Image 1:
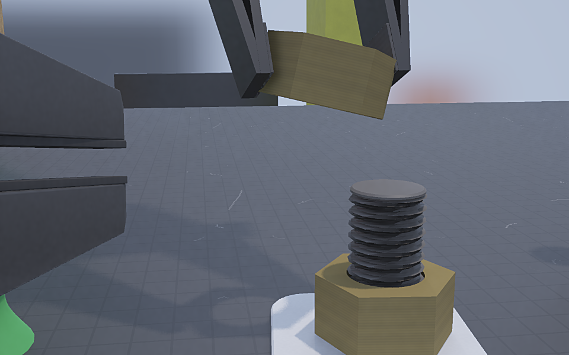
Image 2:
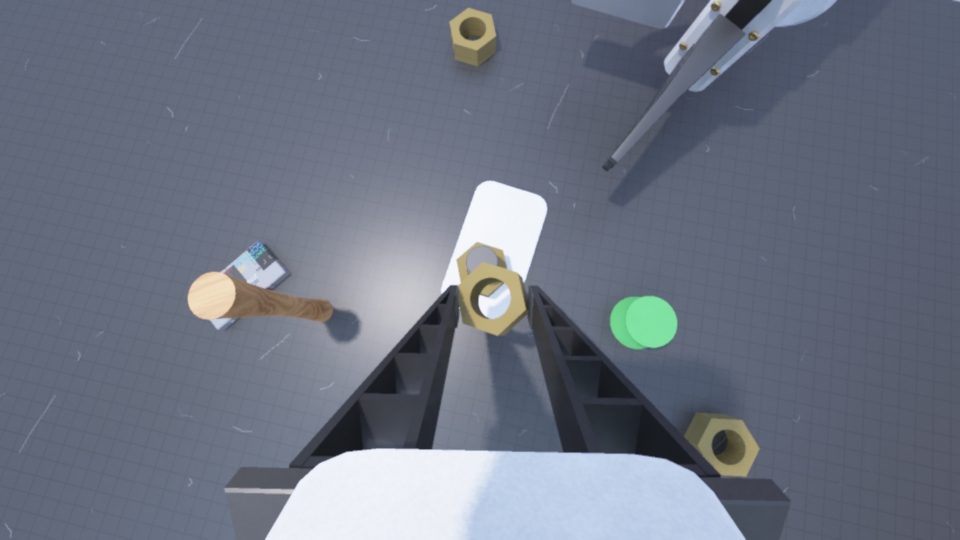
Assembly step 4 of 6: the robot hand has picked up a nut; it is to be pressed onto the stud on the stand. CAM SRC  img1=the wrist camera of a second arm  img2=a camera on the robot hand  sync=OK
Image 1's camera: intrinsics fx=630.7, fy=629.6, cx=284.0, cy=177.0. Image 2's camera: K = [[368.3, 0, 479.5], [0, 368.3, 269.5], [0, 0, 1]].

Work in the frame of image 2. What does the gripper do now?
Swing the nut's tail end 14° right, pivoting on its bottom. Shift the nut 8 mm left and 25 mm up in the image. Then slide it straight on.
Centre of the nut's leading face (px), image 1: [319, 105]
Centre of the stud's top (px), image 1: [387, 186]
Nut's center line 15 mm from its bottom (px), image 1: [331, 52]
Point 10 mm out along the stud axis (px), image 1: [389, 148]
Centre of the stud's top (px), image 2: [481, 261]
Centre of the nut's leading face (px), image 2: [497, 301]
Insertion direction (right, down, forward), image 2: [0.02, 0.17, 0.99]
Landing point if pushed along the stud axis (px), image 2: [496, 303]
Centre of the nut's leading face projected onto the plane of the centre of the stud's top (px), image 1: [318, 170]

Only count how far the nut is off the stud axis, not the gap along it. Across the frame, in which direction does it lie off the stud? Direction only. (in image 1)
left

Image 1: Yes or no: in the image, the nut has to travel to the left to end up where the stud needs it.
No

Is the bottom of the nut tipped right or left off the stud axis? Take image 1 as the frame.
Left
